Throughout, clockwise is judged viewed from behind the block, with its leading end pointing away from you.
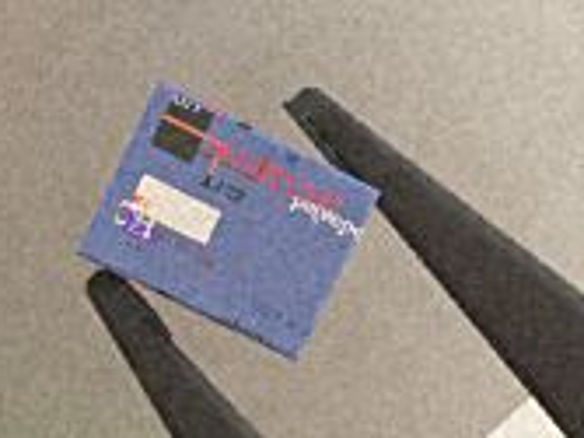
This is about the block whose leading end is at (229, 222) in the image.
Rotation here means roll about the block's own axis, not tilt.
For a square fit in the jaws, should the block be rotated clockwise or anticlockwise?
anticlockwise
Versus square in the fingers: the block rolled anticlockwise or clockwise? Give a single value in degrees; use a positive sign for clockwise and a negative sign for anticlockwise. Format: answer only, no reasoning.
23
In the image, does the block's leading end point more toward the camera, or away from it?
toward
